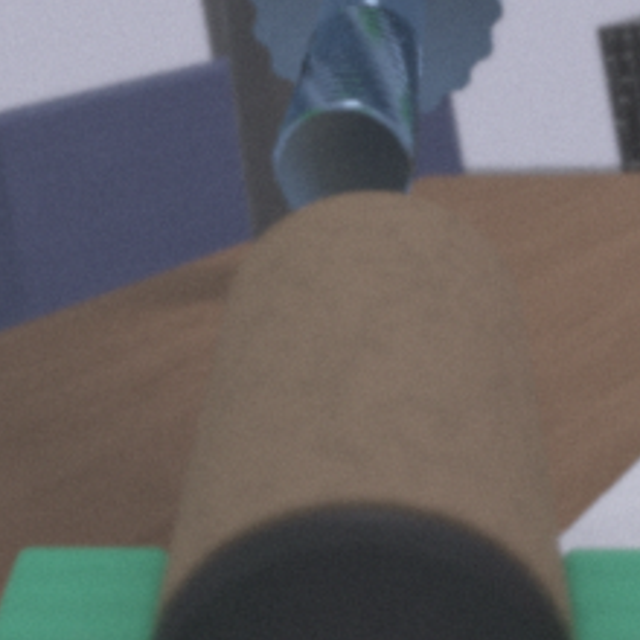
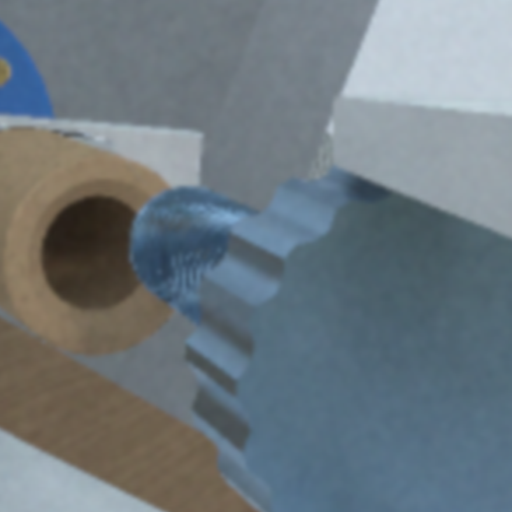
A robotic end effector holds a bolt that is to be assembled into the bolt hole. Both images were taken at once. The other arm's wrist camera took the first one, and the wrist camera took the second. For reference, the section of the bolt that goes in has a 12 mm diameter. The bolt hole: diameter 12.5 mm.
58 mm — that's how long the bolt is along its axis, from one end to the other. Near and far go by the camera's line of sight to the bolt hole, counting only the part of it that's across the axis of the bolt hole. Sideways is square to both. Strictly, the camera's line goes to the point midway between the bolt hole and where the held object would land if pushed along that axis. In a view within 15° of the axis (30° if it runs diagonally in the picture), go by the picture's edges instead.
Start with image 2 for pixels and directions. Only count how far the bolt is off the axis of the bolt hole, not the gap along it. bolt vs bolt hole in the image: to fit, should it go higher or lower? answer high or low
low
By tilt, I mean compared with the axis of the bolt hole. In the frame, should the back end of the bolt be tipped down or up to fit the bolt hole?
up
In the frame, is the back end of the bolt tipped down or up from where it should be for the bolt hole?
down
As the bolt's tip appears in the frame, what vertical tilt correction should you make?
Tip tilted down
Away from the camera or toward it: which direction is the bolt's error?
Away from the camera.
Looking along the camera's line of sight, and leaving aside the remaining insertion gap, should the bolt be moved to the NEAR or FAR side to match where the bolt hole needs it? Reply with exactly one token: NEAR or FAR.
NEAR
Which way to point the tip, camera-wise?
Toward the camera.
